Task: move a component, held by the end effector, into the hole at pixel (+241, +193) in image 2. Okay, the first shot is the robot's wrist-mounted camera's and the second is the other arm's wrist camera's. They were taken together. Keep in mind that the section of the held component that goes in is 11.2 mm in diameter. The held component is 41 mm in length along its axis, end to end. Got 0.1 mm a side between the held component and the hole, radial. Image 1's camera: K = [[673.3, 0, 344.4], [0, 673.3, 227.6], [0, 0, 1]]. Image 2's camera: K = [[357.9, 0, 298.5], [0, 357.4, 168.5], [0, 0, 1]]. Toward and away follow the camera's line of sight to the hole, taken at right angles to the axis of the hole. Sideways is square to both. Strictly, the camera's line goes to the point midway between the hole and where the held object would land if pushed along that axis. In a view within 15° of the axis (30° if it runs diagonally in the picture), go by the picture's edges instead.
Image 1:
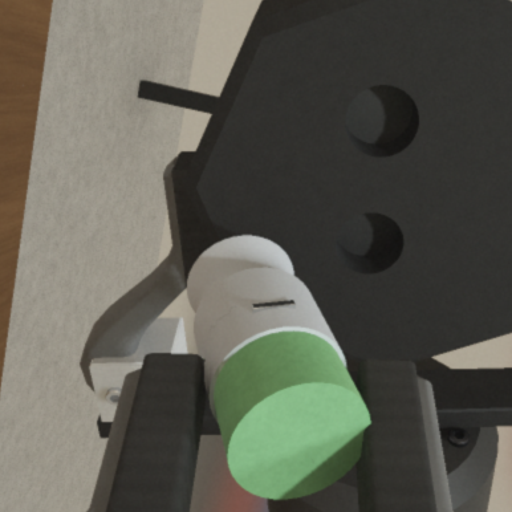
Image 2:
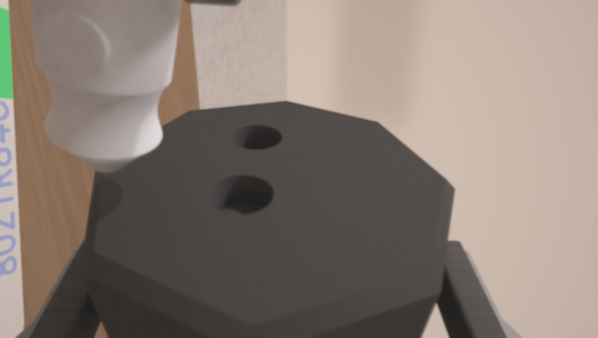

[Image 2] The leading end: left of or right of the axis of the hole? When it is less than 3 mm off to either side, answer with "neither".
Left
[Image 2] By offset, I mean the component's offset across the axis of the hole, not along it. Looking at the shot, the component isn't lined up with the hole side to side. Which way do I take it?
Right
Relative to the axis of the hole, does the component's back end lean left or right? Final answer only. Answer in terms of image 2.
Right
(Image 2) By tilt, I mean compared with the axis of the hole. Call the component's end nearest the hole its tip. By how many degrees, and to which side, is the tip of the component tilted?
14.0° to the left
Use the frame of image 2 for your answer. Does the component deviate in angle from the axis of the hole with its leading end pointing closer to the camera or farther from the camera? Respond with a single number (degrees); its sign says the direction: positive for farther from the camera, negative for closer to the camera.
5.9
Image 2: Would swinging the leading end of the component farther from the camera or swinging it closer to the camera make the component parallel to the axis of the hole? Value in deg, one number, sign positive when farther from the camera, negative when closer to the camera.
-5.9
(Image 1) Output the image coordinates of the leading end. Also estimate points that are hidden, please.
[233, 262]
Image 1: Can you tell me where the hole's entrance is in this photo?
[369, 243]
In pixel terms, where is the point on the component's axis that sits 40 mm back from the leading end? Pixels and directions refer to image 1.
[298, 435]
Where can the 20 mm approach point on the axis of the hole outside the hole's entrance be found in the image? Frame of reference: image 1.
[382, 307]
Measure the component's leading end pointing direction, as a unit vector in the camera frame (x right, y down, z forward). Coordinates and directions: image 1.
[-0.32, -0.42, 0.85]
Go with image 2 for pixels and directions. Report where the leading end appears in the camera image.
[106, 163]
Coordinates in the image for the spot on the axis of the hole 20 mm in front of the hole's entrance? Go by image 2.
[236, 86]
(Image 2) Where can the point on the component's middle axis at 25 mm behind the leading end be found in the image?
[110, 8]
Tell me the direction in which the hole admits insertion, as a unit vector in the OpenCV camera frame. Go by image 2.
[-0.05, 0.83, 0.56]
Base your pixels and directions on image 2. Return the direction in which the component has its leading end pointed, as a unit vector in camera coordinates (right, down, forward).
[-0.31, 0.78, 0.54]
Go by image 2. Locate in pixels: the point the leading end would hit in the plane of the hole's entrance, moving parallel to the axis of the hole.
[114, 191]
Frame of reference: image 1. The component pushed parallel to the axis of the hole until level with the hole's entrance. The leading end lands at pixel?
[236, 246]
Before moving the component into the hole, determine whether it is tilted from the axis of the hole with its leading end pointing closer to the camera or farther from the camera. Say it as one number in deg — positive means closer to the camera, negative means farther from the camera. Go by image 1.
0.7
